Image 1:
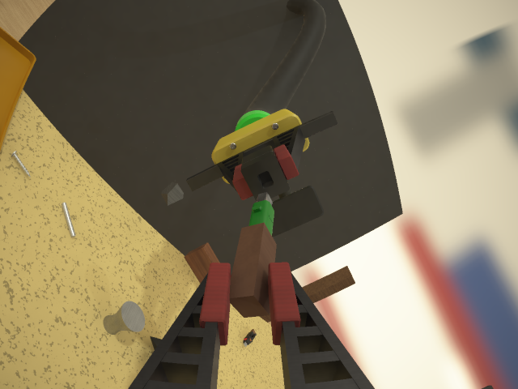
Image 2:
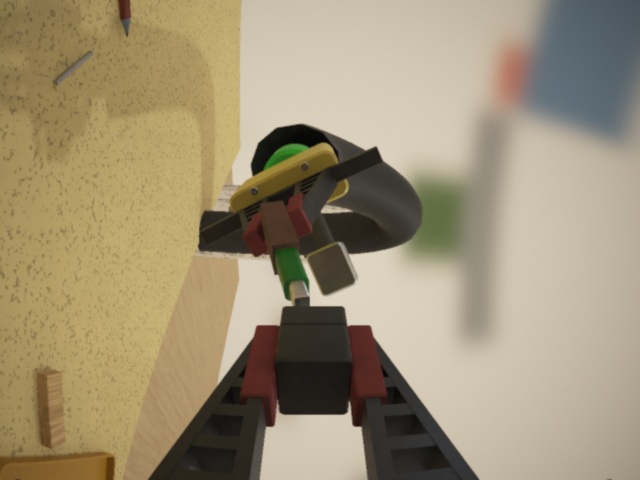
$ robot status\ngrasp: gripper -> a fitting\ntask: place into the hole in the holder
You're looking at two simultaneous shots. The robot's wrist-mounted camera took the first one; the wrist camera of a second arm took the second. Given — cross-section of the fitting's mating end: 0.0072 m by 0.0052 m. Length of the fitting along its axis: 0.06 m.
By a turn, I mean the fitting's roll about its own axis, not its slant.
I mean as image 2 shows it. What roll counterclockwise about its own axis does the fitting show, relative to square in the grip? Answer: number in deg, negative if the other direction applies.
-25
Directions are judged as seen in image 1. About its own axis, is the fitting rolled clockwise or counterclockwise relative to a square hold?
Counterclockwise
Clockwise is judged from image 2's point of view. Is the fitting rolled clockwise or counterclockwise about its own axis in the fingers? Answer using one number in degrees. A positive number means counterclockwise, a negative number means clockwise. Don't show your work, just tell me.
-25
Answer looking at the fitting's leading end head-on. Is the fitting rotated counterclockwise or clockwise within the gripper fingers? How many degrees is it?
Clockwise, 25°
